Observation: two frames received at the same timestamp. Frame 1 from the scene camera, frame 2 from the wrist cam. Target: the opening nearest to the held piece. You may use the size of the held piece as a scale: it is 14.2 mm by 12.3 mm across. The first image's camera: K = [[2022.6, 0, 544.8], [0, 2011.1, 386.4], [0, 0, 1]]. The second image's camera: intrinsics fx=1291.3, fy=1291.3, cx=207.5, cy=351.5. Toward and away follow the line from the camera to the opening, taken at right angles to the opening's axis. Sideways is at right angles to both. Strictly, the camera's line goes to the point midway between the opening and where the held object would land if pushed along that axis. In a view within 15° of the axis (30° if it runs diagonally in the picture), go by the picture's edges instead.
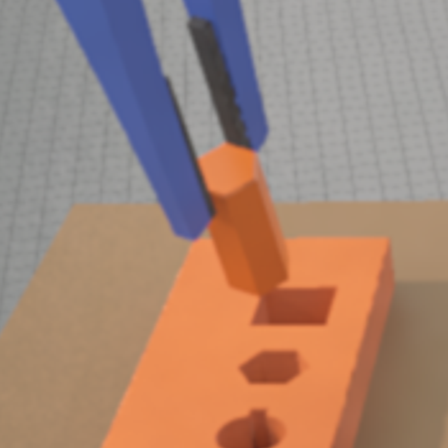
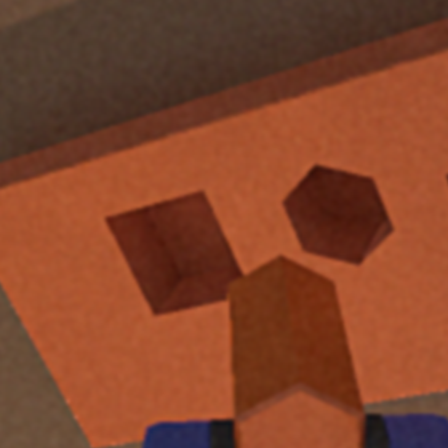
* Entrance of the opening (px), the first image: (273, 367)
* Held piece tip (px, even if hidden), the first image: (259, 271)
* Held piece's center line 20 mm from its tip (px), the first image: (238, 209)
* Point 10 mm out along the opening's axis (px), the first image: (267, 326)
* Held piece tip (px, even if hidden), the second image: (281, 308)
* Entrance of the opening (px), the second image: (337, 215)
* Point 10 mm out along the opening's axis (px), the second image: (315, 252)
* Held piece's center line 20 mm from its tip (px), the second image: (291, 389)
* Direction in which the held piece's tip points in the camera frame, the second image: [-0.01, -0.45, 0.89]
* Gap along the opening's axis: 23.0 mm
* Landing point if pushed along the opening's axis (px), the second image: (335, 217)
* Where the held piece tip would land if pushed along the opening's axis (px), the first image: (273, 366)
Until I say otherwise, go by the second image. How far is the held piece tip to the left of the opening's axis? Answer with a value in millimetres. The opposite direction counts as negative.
0.1
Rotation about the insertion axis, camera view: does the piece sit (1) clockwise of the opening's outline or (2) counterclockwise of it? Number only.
1
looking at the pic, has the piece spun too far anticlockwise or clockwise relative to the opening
clockwise
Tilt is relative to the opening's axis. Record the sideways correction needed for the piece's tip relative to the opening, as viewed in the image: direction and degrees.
Right, 15.4°
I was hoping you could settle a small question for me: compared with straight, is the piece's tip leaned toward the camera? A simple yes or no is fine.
No
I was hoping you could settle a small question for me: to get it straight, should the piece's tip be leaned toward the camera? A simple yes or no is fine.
Yes
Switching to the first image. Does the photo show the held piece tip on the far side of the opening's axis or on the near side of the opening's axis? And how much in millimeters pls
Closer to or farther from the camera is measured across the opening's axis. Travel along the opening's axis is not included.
0.4 mm to the far side
